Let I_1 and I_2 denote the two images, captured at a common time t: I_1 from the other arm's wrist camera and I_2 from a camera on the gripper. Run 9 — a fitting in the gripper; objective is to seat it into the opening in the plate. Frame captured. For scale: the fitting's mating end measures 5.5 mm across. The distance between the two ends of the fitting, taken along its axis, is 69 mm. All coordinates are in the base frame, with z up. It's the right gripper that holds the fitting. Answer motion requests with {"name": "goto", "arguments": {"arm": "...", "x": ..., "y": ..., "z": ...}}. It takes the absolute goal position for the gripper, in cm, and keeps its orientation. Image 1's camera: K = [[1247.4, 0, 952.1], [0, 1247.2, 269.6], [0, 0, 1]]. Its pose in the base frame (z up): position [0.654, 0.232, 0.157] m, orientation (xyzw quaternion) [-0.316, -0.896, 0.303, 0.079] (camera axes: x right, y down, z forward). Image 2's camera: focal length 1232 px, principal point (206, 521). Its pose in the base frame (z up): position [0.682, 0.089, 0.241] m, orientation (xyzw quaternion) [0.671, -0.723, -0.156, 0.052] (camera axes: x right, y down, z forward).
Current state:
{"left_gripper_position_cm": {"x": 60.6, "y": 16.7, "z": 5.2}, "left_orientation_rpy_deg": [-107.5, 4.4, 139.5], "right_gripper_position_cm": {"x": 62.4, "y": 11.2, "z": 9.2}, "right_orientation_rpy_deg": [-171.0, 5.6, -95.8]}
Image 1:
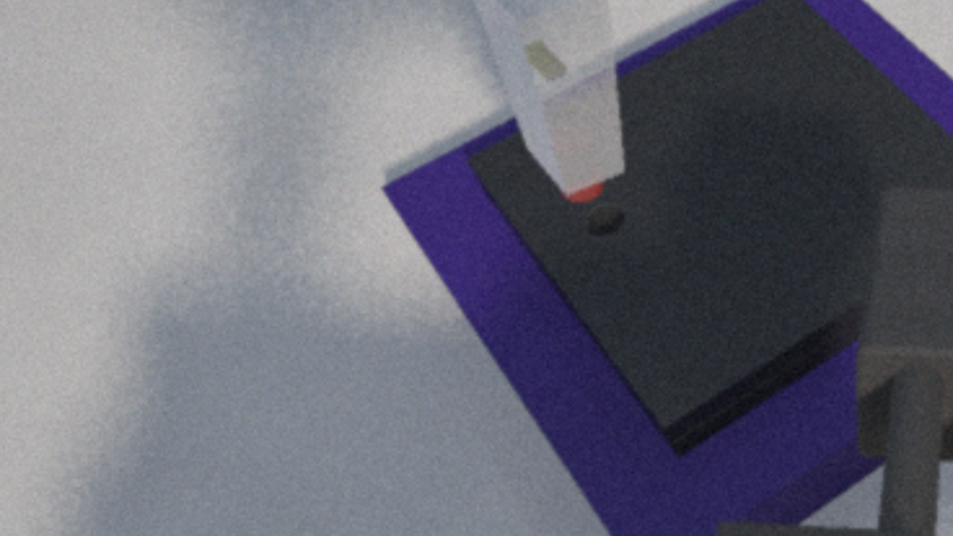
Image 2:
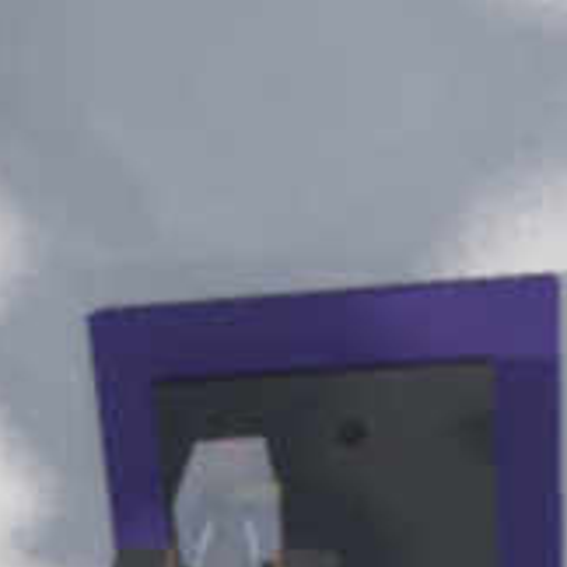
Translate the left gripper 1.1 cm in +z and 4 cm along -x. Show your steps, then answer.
Now at {"x": 60.6, "y": 16.7, "z": 5.2}
Move by {"x": -4.0, "y": 0.0, "z": 1.1}
x: 60.6 - 4.0 = 56.6
y: 16.7 + 0.0 = 16.7
z: 5.2 + 1.1 = 6.3
=> {"name": "goto", "arguments": {"arm": "left", "x": 56.6, "y": 16.7, "z": 6.3}}
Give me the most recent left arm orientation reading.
[-107.5, 4.4, 139.5]
